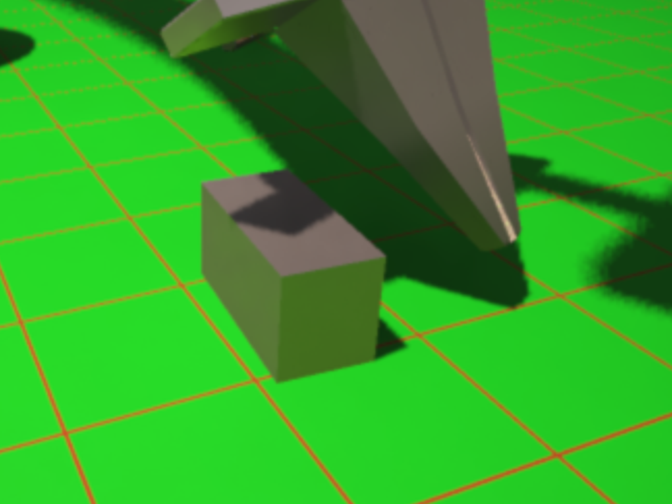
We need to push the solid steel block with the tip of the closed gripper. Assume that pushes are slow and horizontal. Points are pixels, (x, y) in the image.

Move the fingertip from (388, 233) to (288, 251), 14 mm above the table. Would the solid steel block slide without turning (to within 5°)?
No
